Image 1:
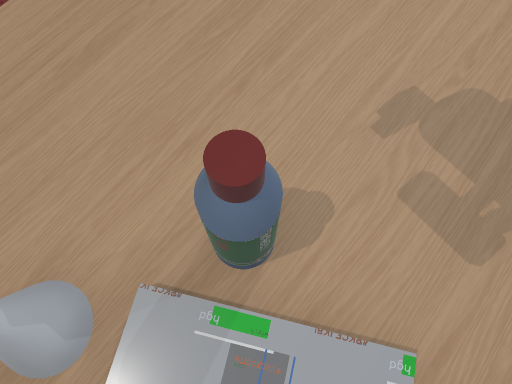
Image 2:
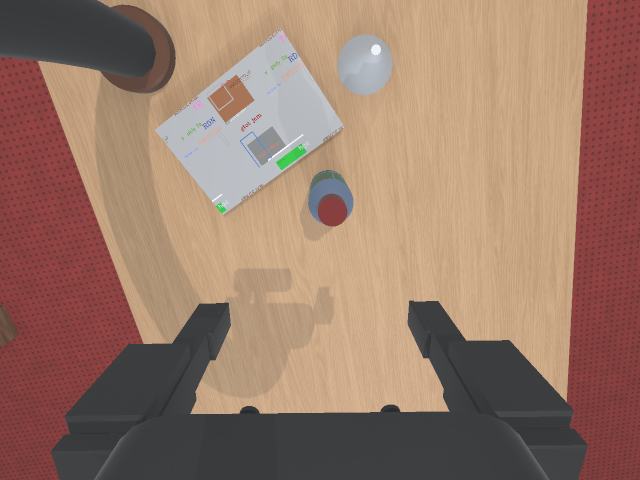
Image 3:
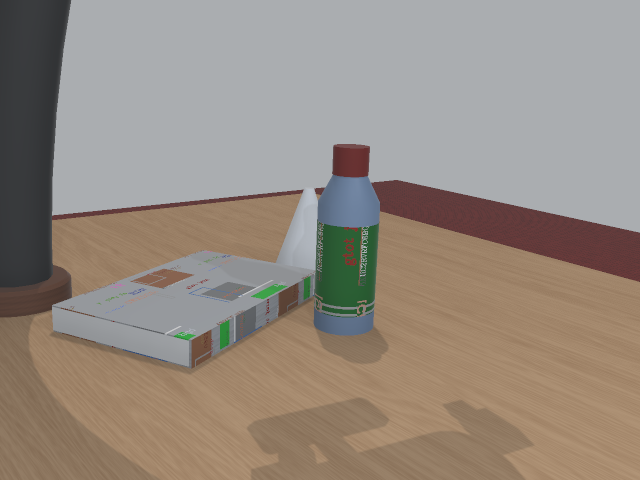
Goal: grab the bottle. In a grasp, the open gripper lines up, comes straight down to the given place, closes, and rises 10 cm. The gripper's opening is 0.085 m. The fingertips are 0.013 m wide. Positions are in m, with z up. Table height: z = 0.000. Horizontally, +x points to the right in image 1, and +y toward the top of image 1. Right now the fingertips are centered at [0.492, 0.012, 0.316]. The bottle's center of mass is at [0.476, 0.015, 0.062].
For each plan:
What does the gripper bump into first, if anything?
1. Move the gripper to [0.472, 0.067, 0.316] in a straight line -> Nothing
